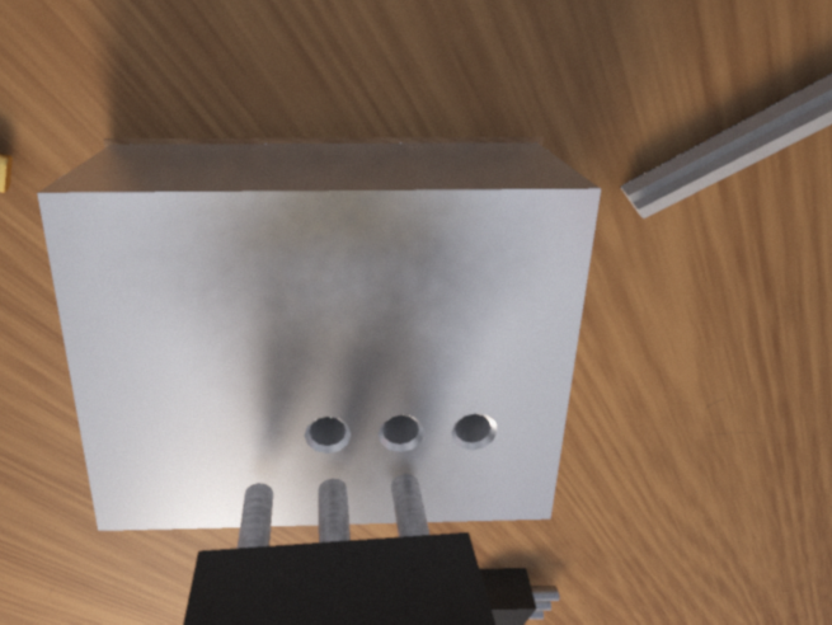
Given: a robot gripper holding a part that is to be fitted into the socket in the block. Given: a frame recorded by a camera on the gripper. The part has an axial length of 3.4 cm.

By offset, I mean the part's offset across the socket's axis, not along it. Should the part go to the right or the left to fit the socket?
It should go to the right.
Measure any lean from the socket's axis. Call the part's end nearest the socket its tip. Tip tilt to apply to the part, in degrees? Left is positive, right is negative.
-2°
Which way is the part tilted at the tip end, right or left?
Left
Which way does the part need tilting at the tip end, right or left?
Right
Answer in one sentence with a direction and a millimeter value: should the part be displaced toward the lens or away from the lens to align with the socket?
It should be displaced 8.8 mm toward the lens.
